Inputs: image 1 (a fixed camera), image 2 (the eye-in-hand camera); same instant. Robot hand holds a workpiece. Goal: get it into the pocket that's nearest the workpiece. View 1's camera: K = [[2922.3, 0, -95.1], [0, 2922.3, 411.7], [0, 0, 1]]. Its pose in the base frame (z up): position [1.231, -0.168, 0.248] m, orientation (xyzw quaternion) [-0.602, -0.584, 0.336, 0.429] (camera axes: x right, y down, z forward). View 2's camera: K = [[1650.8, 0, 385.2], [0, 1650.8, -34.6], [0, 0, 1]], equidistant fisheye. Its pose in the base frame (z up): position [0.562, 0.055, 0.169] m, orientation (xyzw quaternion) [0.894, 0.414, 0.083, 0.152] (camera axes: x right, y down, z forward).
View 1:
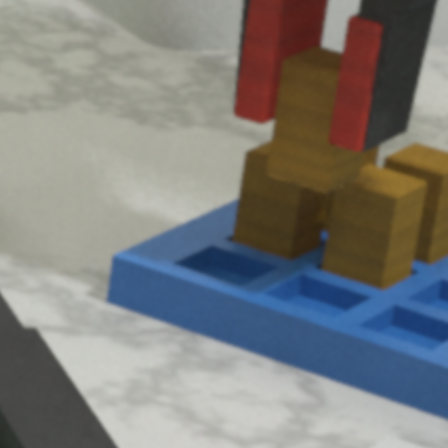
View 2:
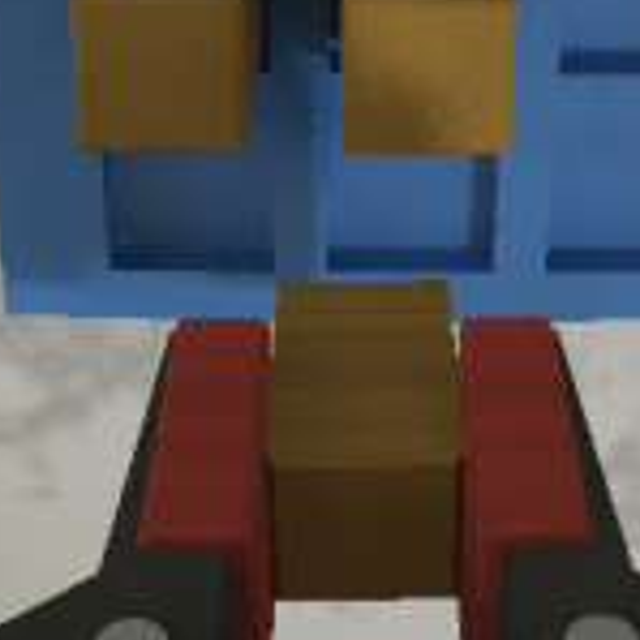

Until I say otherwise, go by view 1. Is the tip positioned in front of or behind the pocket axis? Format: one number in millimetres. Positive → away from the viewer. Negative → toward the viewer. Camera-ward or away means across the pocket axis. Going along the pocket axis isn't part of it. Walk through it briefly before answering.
View 1: tip at (312, 177), pocket at (317, 295)
View 2: tip at (363, 347), pocket at (412, 200)
Let g be the gap along the axis, d the offset away from view 1's camera, and s the offset to the right in view 1
s ≈ -5.4 mm
In view 1 it looks 25.8 mm out along the axis: 0.94 g + 0.35 d = 25.8
In view 2 it looks 13.4 mm out along the axis: 0.47 g - 0.83 d - 0.3 s = 13.4
Solving: g = 27.0 mm, d = 1.1 mm
Answer: 1.1

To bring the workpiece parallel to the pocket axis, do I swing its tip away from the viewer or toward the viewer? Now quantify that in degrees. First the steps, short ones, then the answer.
If it were straight, the workpiece would be seen about 72° from end-on
It's seen about 72° from end-on
Its tail end leans 72 - 72 = 0°
Answer: 0°

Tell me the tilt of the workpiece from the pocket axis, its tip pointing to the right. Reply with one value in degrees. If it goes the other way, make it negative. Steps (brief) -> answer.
Tip at (312, 177)
20 mm back along its center line: (326, 92)
If it were straight, that would be at (326, 92)
The difference has a component of 0.4 px to the left
At about 4.57 px/mm, that's 0.4 / 4.57 = 0.1 mm
Its tail end leans asin(0.1 / 20) = 0° that way
Answer: 0
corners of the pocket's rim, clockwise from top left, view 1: (263, 294), (301, 274), (372, 297), (334, 317)
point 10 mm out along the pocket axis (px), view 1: (324, 254)
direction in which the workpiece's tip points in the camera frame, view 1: [-0.09, 0.91, 0.40]
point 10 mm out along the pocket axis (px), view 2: (415, 246)
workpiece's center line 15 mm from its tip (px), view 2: (364, 442)
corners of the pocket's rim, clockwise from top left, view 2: (327, 123), (500, 124), (493, 273), (326, 273)
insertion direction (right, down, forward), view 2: [-0.02, -0.34, 0.94]
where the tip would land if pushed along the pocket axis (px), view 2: (361, 210)
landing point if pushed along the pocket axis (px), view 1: (294, 290)
